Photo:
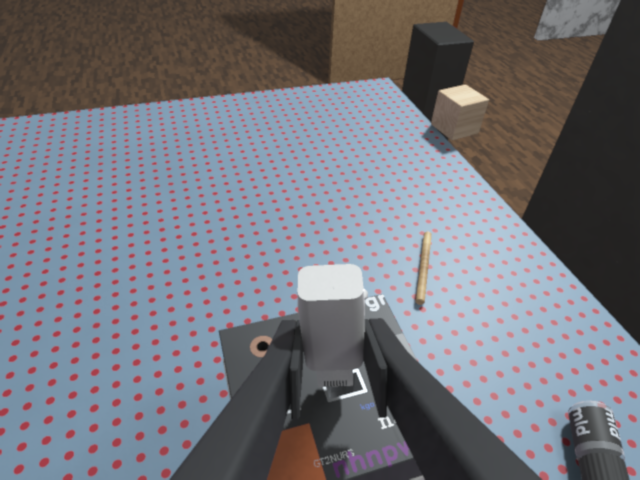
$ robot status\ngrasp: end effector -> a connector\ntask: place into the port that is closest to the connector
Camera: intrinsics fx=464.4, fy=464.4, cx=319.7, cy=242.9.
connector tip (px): [335, 377]
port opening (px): [343, 385]
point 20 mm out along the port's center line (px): [348, 353]
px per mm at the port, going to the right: 2.9
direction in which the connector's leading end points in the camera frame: [0.05, 0.71, 0.70]
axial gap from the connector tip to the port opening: 6.5 mm
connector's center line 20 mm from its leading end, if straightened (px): [339, 343]
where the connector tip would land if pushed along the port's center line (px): [334, 387]

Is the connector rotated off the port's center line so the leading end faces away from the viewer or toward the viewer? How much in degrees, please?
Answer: 1° away

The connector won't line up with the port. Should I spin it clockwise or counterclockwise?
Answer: Spin it 16° counterclockwise.

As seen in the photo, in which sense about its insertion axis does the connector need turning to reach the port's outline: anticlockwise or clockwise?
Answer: anticlockwise

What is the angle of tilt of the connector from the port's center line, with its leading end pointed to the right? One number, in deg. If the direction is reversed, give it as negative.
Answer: 5

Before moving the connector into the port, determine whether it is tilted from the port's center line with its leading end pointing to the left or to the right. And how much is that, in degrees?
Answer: 5° right

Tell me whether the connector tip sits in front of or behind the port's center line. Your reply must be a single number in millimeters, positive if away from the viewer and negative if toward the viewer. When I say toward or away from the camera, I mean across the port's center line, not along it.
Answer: -1.4

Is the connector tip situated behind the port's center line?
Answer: no
